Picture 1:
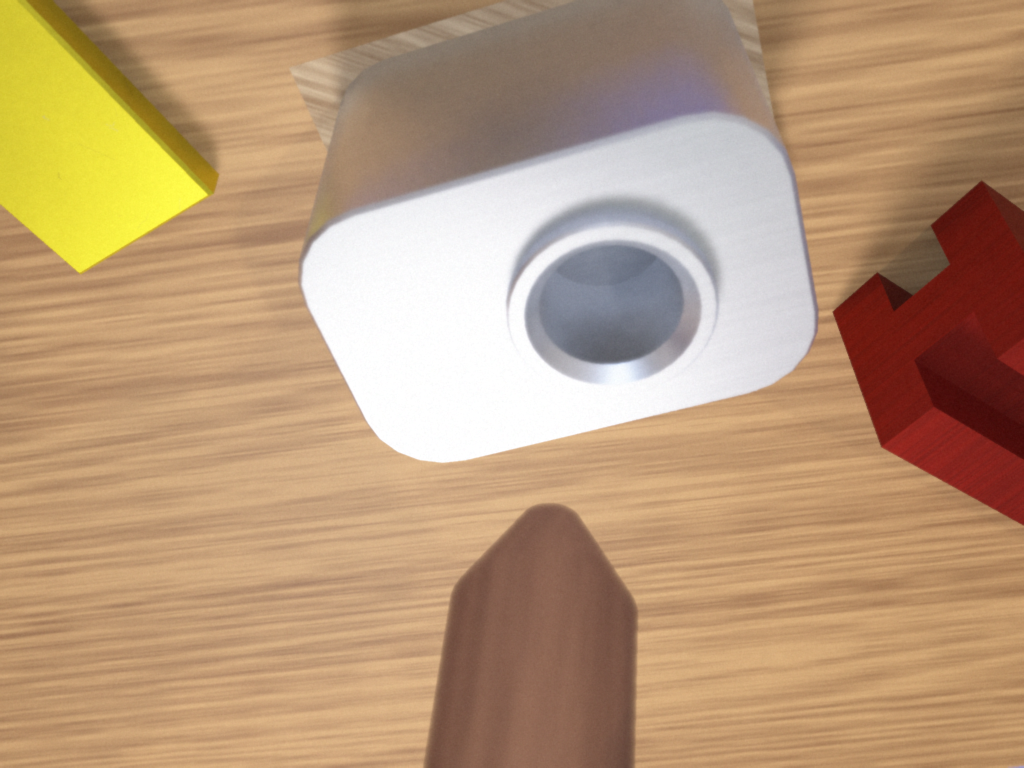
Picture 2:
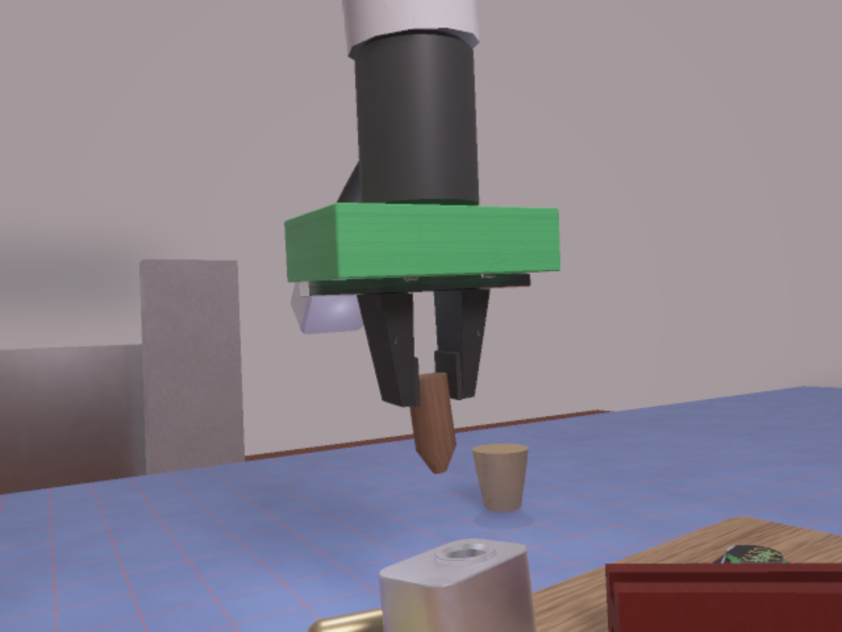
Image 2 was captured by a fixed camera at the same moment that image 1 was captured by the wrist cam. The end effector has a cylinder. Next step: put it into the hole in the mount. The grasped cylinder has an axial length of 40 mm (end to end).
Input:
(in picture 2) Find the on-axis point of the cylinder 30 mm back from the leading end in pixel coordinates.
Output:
(429, 399)
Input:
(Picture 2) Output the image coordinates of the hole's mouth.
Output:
(465, 550)
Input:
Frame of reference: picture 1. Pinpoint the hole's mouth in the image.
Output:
(612, 316)
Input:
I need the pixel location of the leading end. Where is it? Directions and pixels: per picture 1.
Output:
(551, 522)
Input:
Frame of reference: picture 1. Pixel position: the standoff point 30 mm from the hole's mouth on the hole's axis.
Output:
(634, 492)
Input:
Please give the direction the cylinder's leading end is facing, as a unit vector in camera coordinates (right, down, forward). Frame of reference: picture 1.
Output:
[0.09, -0.71, 0.70]
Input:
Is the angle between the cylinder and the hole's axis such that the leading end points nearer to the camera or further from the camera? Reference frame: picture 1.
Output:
Nearer
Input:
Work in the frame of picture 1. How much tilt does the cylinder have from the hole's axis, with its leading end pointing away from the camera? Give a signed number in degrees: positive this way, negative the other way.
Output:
-6
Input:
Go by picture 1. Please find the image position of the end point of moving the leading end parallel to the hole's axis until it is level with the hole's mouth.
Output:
(543, 320)
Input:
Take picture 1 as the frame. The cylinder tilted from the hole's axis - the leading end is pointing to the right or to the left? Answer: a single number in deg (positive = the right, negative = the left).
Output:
6
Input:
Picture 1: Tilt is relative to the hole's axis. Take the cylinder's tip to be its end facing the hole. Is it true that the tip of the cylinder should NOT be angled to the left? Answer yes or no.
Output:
no
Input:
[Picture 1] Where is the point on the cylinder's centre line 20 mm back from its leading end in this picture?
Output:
(534, 710)
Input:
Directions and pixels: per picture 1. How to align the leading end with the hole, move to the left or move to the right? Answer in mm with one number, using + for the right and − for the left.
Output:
8
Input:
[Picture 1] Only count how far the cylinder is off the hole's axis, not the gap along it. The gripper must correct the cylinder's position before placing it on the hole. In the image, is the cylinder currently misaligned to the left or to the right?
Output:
To the left
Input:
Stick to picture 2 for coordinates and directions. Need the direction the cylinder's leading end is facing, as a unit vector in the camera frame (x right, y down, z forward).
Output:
[0.14, 0.99, 0.05]
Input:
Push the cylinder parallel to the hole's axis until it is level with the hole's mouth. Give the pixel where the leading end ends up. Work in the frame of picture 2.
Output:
(448, 555)
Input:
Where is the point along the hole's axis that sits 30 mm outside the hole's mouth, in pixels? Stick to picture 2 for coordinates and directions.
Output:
(456, 476)
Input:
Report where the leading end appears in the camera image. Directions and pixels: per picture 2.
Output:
(439, 471)
